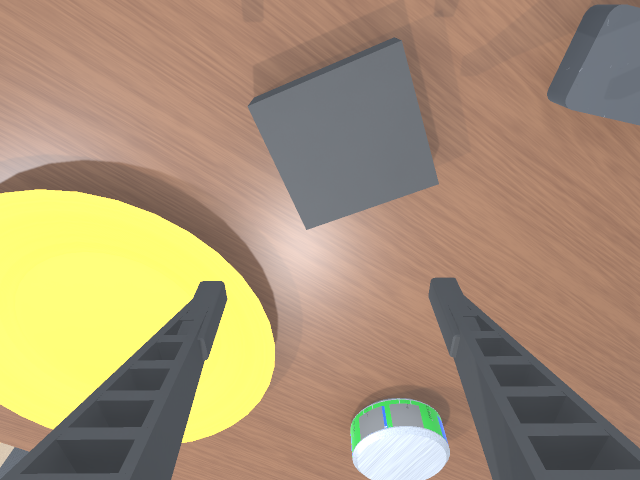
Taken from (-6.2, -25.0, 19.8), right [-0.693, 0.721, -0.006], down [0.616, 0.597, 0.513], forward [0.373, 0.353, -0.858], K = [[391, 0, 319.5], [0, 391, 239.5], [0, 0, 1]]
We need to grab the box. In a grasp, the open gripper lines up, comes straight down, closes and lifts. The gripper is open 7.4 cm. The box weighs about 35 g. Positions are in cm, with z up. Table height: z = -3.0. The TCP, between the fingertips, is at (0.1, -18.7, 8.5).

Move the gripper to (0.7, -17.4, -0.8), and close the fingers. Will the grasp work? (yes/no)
no

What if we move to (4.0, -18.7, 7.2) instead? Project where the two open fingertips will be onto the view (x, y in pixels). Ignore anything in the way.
(177, 324) and (348, 322)

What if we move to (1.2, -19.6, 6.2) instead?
(204, 260) and (381, 257)

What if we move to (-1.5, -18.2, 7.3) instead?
(268, 255) and (464, 251)

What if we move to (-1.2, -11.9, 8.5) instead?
(375, 363) and (555, 361)

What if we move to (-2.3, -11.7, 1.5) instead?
(378, 258) and (511, 256)

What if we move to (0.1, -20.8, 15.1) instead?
(73, 439) and (442, 436)

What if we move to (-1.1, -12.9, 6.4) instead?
(354, 316) and (518, 314)
